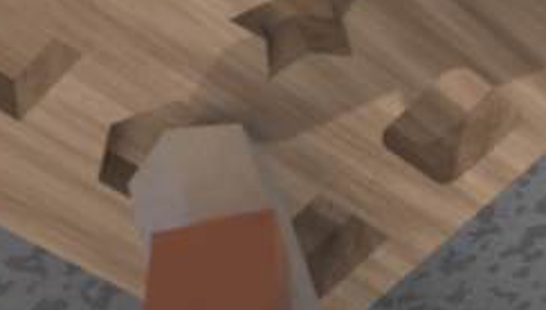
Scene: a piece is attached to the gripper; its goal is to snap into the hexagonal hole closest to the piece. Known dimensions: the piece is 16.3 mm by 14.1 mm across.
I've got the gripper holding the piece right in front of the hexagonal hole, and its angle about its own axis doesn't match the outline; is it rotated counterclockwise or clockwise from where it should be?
It's rotated 19° clockwise from where it should be.
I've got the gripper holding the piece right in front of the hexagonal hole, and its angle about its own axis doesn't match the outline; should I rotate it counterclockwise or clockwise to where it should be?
Rotate it 19° counterclockwise.
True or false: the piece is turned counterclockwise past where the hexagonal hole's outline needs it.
False
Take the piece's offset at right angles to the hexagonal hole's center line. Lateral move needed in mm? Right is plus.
-3.5 mm
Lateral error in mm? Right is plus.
3.5 mm
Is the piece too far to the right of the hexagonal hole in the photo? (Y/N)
Y
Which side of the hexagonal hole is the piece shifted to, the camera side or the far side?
The camera side, 3.2 mm.
